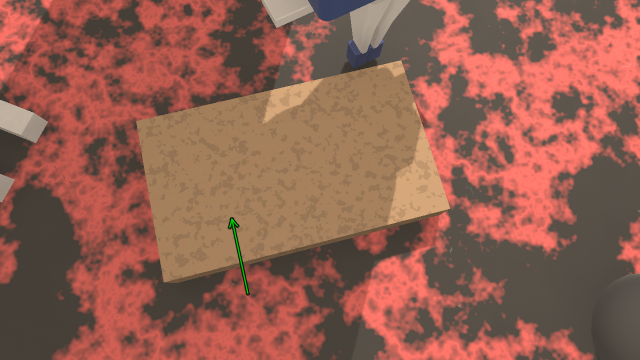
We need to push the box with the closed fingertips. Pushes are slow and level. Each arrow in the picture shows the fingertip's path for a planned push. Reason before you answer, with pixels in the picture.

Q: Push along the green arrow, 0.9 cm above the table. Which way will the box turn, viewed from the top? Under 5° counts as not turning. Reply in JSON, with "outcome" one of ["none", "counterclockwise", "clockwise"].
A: Center of mass: [291, 169]
Path: [247, 293] to [231, 219]
Looking along the push, its line passes 4.0 cm left of the center of mass.
Pushing on the left turns it clockwise.
Answer: {"outcome": "clockwise"}
